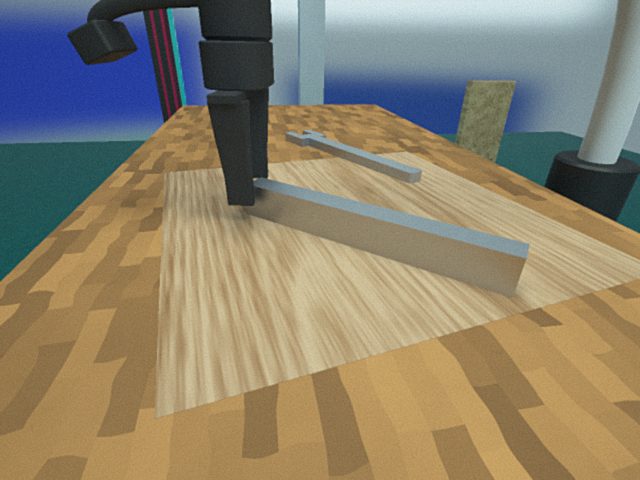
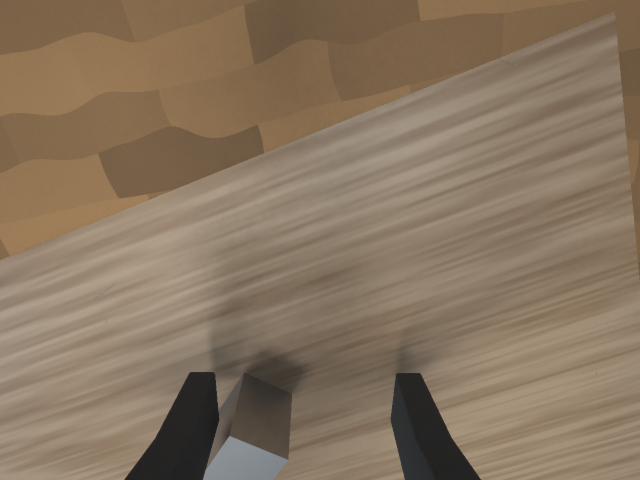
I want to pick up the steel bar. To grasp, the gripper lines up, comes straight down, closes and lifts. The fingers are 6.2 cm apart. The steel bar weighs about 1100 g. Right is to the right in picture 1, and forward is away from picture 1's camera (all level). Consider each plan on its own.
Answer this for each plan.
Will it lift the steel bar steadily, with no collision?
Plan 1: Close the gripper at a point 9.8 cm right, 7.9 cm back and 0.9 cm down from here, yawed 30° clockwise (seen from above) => Yes.
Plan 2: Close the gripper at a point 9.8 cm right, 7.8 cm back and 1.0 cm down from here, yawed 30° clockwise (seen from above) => Yes.
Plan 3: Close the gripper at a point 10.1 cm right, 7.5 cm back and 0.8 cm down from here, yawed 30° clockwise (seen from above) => Yes.
